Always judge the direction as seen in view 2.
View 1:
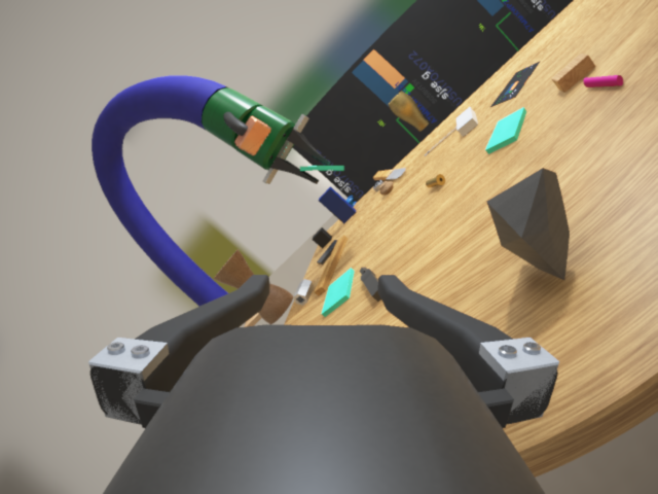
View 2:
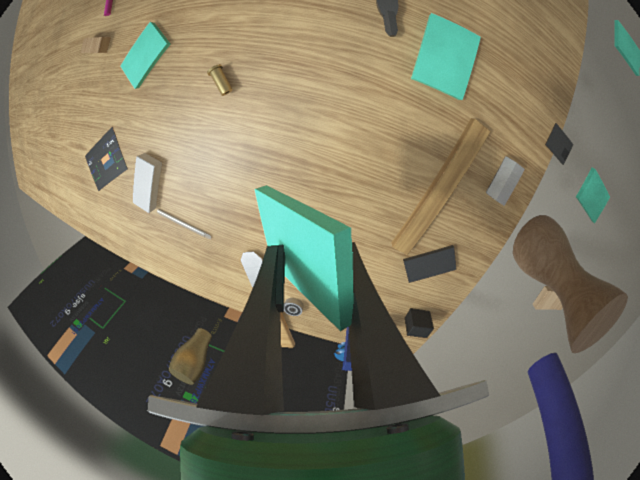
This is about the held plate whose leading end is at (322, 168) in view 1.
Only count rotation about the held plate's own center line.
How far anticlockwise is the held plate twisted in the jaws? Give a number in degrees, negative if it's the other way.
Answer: +32
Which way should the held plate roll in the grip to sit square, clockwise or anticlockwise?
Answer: clockwise
